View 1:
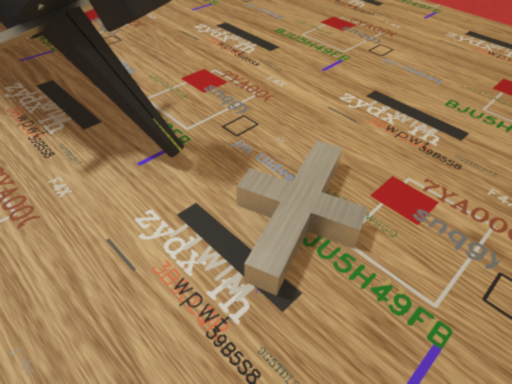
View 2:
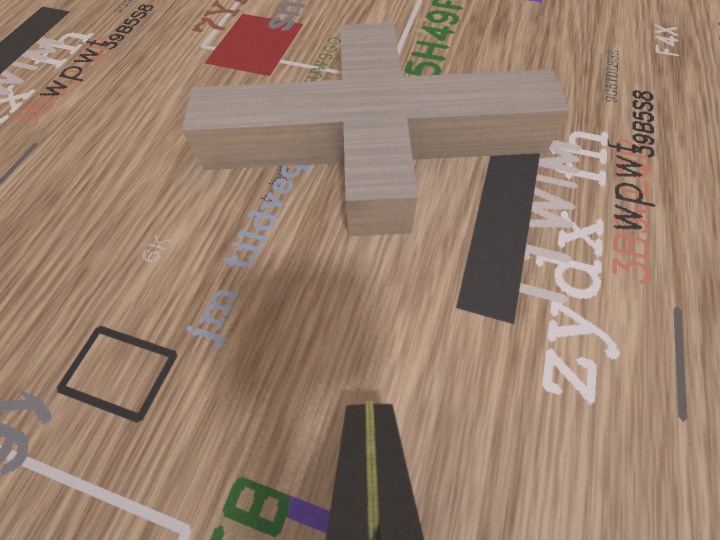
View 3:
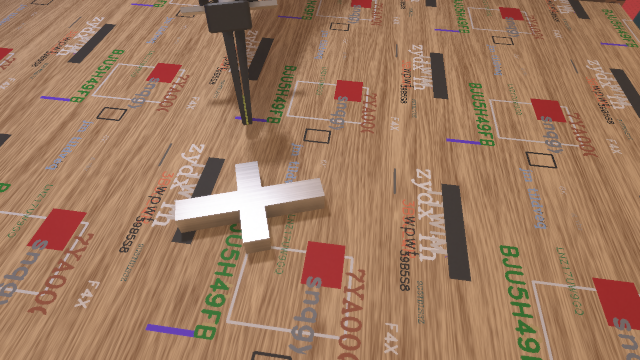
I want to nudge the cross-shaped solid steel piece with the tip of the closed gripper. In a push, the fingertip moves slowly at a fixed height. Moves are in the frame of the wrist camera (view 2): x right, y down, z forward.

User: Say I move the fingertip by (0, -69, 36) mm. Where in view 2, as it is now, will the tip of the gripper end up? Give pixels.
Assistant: (368, 166)

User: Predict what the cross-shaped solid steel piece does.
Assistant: It slides along with almost no turn.
